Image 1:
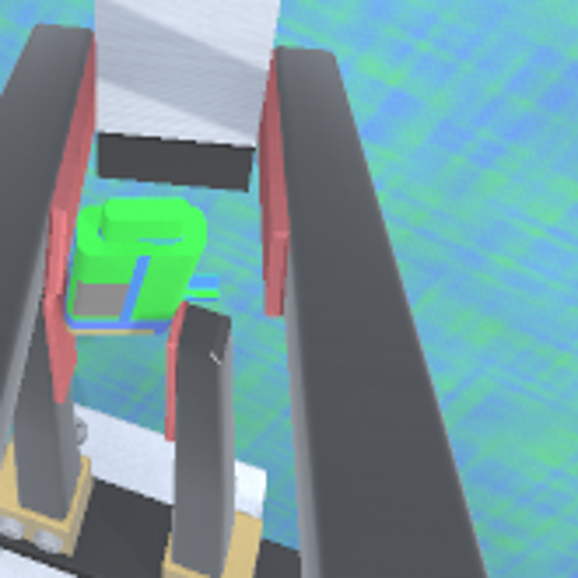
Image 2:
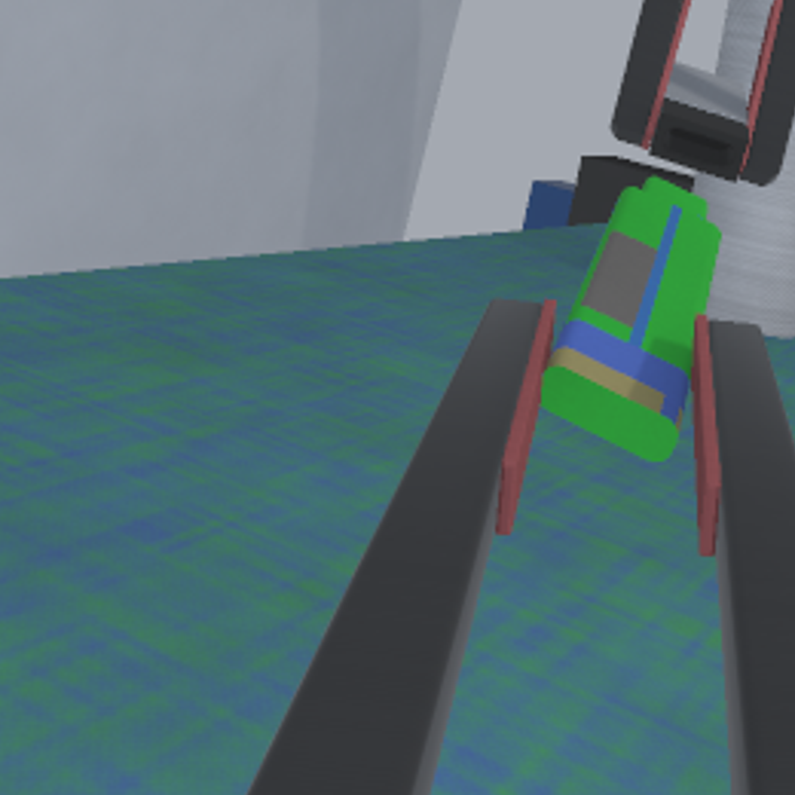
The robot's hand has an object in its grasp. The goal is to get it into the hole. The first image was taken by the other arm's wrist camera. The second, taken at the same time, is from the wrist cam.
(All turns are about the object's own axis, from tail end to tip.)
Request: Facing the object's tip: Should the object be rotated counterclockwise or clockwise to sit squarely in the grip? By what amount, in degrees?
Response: clockwise, 18°
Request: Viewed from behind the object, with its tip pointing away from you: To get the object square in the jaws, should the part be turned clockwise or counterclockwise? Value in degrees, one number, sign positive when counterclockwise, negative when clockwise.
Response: 18
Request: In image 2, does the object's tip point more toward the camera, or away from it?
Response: away
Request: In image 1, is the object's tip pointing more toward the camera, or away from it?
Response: toward
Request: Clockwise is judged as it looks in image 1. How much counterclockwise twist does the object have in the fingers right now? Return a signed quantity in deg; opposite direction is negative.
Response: 18
